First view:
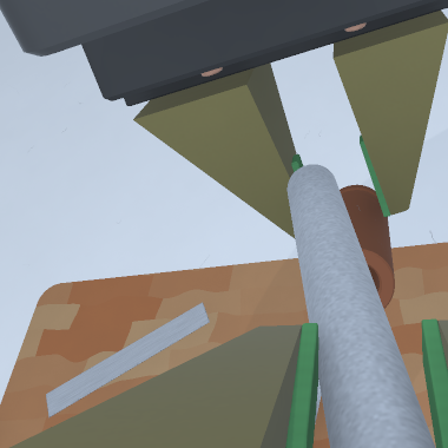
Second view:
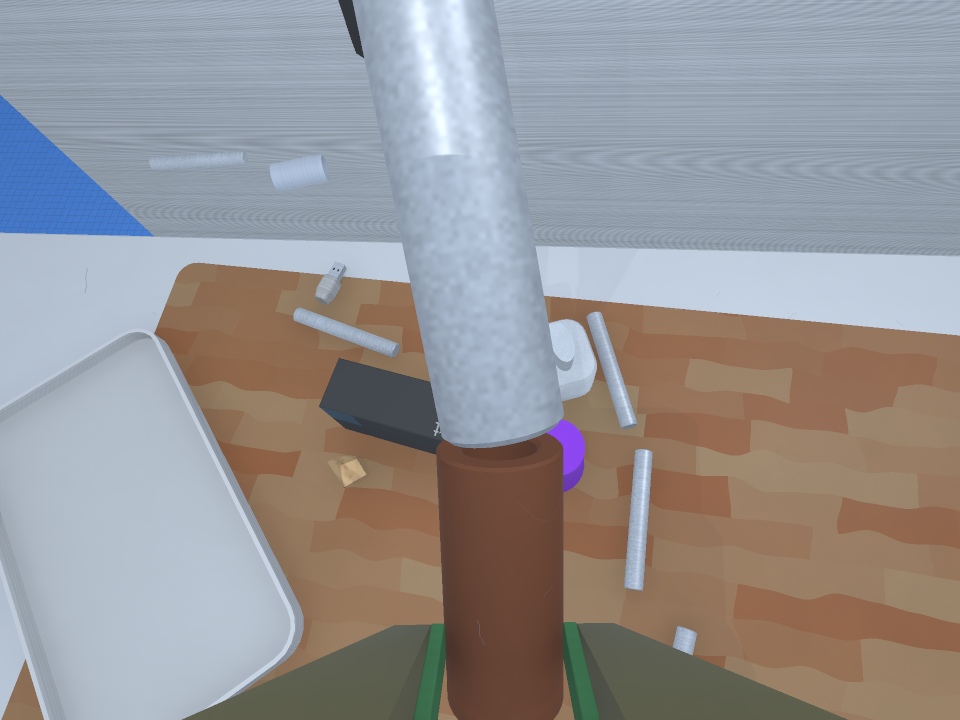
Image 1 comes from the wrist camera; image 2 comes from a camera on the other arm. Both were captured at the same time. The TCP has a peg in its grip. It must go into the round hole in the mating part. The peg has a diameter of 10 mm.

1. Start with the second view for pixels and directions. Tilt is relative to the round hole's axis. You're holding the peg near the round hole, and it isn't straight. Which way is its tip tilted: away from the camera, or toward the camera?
toward
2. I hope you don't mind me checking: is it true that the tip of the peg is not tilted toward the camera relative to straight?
No
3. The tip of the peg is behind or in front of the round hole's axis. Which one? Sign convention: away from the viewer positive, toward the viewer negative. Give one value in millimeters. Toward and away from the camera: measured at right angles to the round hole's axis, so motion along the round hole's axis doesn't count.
-29
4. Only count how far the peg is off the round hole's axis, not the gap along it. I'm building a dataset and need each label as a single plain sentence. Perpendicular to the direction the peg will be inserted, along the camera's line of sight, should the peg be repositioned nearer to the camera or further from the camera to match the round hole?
It should be repositioned further from the camera.
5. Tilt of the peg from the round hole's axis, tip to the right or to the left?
right
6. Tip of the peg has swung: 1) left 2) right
2
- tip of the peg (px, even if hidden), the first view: (311, 187)
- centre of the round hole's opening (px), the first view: (356, 285)
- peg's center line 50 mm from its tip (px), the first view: (350, 332)
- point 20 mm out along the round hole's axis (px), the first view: (357, 339)
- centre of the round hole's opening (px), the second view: (499, 444)
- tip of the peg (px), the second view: (503, 428)
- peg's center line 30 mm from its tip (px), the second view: (430, 37)
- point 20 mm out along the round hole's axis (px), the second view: (495, 297)
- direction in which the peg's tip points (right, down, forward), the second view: [0.19, 0.97, 0.14]
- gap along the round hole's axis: 12 mm
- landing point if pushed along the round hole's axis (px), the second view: (506, 563)
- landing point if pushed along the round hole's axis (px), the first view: (315, 166)
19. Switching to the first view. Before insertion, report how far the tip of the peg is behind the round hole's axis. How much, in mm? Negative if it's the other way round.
-27
